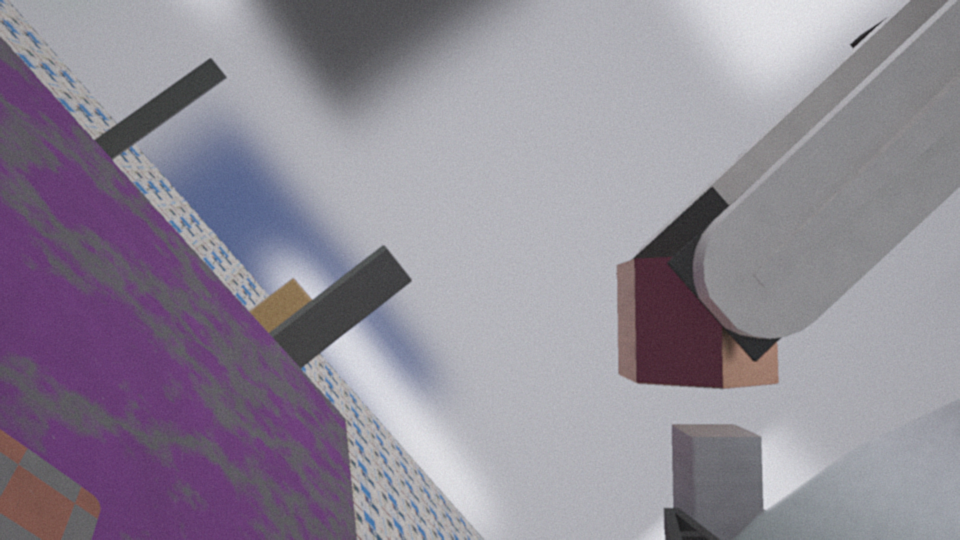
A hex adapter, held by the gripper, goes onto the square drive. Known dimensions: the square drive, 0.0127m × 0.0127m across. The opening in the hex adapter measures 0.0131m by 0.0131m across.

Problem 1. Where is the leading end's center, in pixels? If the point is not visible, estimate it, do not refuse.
[693, 379]
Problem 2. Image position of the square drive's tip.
[714, 430]
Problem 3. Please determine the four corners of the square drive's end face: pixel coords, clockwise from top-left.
[670, 423], [734, 423], [763, 437], [692, 437]
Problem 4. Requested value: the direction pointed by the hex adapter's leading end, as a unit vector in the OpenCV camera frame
[0.00, 1.00, -0.07]
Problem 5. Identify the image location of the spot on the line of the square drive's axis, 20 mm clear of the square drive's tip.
[711, 323]
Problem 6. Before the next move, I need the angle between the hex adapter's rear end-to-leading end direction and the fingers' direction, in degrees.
49°
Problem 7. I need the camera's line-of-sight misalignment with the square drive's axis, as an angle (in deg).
80°
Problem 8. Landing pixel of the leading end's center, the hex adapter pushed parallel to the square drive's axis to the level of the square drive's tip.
[694, 425]
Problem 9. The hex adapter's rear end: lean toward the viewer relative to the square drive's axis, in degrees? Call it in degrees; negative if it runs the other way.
0
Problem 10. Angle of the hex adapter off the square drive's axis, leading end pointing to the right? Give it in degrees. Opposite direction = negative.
0
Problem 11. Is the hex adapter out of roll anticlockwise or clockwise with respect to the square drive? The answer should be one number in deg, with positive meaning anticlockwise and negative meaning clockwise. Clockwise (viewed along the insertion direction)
0
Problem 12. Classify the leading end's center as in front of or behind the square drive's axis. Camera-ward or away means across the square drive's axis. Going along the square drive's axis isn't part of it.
Behind
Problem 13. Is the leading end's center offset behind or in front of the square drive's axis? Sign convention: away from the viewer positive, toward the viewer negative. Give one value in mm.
3
